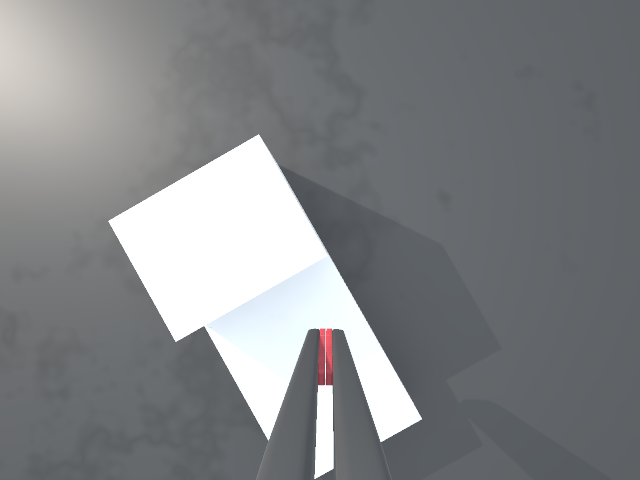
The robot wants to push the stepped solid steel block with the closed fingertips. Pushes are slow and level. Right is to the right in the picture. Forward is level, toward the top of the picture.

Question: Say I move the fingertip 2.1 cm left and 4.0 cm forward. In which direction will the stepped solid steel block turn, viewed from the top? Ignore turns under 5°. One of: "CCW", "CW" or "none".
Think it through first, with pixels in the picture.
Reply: The push goes from (325, 333) to (264, 218).
In the picture, it goes mostly up.
The center of mass is at (268, 292). Projected to the push's height, it's at (257, 300).
The push's line passes right of the center of mass.
Pushing up, right of the center of mass, turns it counterclockwise.
Answer: CCW

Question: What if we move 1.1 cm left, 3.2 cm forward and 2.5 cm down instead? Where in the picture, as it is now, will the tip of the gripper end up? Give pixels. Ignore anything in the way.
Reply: (300, 241)

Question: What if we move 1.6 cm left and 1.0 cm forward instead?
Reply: (279, 305)

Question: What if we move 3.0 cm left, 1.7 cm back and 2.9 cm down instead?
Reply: (255, 356)

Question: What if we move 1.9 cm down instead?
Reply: (326, 321)

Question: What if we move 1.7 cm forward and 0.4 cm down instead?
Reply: (325, 284)

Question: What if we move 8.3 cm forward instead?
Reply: (325, 92)

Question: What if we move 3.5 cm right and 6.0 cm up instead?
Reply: (539, 434)
